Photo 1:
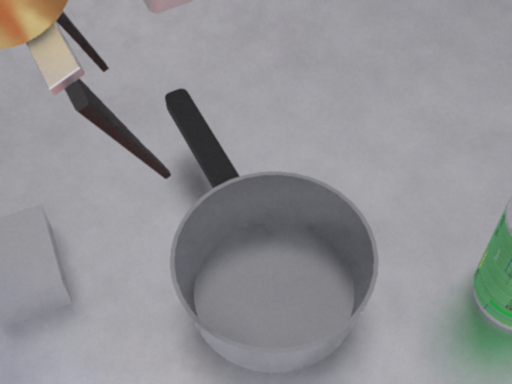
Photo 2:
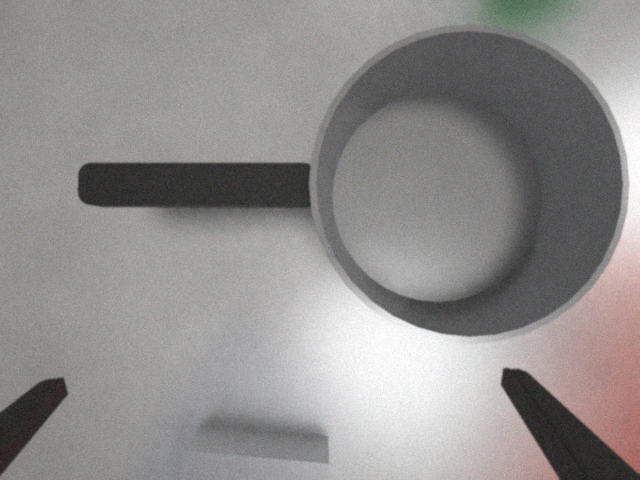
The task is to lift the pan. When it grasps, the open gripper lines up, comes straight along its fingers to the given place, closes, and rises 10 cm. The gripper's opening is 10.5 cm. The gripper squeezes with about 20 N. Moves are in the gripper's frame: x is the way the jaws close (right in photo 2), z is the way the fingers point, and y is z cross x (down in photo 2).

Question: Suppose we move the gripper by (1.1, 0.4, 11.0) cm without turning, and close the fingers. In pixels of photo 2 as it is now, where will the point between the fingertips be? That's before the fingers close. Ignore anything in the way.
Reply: (323, 242)

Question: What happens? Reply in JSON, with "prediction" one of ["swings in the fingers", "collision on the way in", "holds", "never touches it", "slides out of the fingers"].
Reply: {"prediction": "never touches it"}
